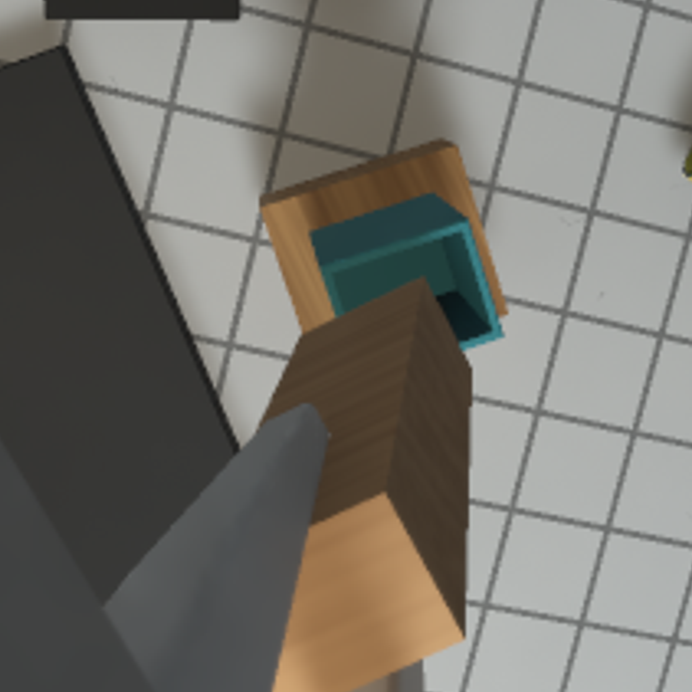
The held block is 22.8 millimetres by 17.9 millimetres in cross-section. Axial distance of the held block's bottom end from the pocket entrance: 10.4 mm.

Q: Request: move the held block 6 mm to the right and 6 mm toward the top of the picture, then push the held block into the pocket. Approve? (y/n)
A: No. Swing the held block's rear end 10 deg to the right and 5 deg toward the top of the picture, pivoting on its leading end. Twist it 10 deg clockwise, as seen from its rear end. Then make that move, and push it straight in.

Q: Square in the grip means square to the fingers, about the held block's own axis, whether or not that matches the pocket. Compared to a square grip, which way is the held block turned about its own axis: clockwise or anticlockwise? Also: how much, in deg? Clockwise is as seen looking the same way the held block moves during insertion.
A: 0 deg
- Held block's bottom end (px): (386, 352)
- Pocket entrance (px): (413, 302)
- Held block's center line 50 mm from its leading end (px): (359, 467)
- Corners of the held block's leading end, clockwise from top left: (300, 334), (423, 275), (472, 369), (350, 426)
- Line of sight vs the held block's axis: 18 deg
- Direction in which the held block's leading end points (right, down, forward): [-0.01, -0.23, 0.97]
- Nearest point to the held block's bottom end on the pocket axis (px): (420, 314)
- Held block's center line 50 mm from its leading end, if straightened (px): (423, 435)
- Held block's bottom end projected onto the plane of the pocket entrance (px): (381, 339)
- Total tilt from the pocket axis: 11 deg
